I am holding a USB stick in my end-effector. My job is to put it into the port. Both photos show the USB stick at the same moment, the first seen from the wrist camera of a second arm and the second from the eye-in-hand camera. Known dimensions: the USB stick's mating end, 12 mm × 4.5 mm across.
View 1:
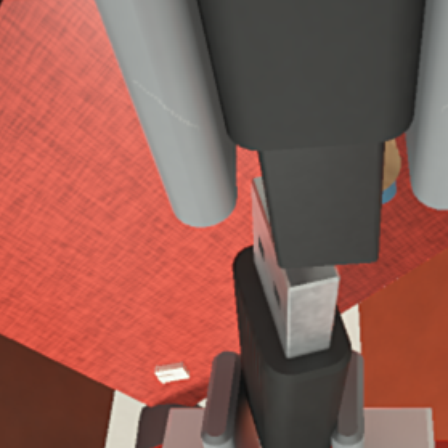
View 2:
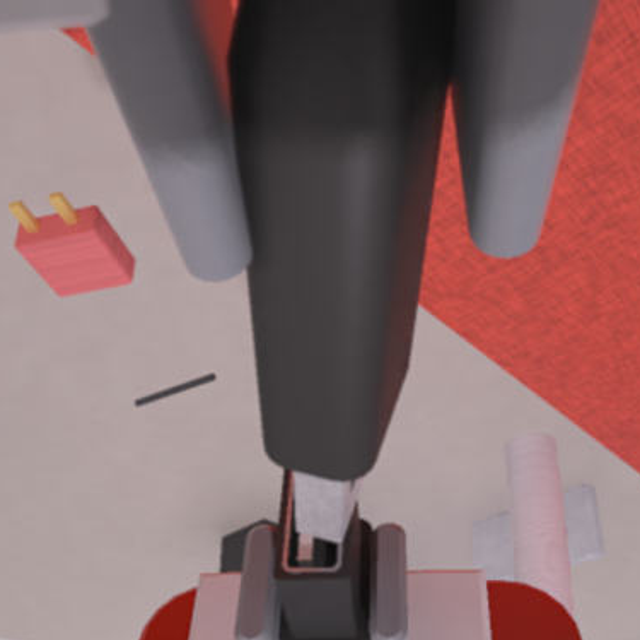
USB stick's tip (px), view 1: (294, 226)
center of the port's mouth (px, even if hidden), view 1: (323, 183)
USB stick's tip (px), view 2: (336, 489)
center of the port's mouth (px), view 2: (315, 516)
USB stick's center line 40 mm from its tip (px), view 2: (353, 34)
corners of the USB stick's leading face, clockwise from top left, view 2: (332, 439), (374, 449), (341, 544), (295, 532)
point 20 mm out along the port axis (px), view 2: (287, 374)
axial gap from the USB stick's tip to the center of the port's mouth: 4.7 mm
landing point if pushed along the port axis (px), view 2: (340, 516)
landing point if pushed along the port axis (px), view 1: (289, 187)
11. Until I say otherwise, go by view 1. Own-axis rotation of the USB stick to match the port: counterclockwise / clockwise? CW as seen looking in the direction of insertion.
counterclockwise
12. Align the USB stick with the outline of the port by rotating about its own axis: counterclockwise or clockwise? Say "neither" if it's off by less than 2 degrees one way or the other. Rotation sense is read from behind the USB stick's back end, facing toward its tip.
counterclockwise
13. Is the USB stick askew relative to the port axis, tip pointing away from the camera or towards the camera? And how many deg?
0 degrees
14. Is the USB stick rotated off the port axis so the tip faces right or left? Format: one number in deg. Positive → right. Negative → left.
6
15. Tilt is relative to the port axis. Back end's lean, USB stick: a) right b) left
b
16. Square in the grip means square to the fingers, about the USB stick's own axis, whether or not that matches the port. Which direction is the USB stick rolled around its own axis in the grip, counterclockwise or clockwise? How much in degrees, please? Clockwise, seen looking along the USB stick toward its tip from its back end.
clockwise, 18 degrees
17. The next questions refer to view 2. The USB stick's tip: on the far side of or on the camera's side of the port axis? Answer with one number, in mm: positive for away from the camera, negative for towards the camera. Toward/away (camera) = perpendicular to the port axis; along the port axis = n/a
-0.6
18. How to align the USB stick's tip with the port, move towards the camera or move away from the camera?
away
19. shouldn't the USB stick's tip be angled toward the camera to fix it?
yes
